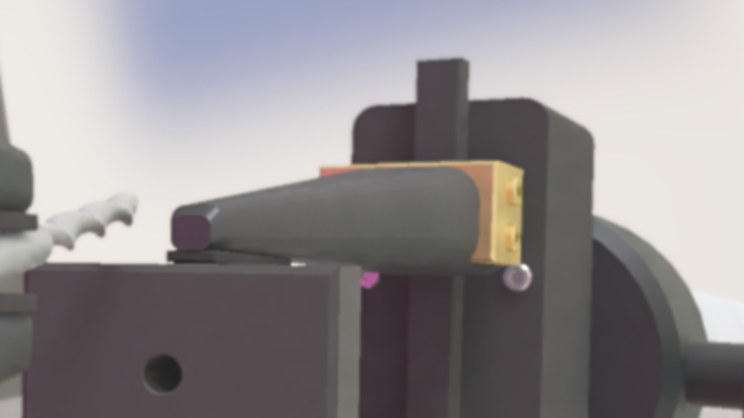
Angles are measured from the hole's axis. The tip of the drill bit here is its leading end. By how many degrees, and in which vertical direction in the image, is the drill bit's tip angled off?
8.5° up

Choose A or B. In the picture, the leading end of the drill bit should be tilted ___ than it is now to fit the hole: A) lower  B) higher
A

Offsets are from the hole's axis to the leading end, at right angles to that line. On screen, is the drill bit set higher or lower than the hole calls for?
higher

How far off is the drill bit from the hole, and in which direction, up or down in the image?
19.5 mm up

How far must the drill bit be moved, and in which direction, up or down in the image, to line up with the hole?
19.5 mm down

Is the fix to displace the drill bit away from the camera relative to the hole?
No
